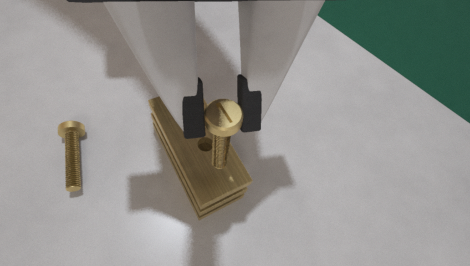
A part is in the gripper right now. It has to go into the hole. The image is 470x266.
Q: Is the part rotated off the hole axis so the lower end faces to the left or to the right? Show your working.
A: Lower end at [219, 162]
30 mm back along its center line: [222, 131]
If it were straight, that would be at [226, 134]
The difference has a component of 4.3 px to the left
At about 2.38 px/mm, that's 4.3 / 2.38 = 1.8 mm
Its upper end leans asin(1.8 / 30) = 3° that way, so its lower end points to the right
=> Right
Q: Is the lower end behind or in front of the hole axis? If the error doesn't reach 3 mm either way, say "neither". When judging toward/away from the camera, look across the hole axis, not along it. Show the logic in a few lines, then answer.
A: Lower end at [219, 162], hole at [205, 144]
Gap along the axis ≈ 12.7 mm
Pushed straight in, it lands at [217, 171]
Its miss has a component of 24.8 px toward the viewer
Scale that way ≈ 1.63 px/mm
Offset = 24.8 / 1.63 = 15.2 mm
=> In front
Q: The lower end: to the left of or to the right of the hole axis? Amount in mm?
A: Right, 8.9 mm
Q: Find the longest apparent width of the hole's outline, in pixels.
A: 16 px
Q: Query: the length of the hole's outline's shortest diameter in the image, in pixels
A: 14 px
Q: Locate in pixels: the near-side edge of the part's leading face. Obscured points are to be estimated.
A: [218, 169]
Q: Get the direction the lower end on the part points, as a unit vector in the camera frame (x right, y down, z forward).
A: [-0.09, 0.53, 0.85]
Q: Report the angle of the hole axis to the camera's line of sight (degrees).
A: 27°
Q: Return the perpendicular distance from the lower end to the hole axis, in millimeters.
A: 17.6 mm
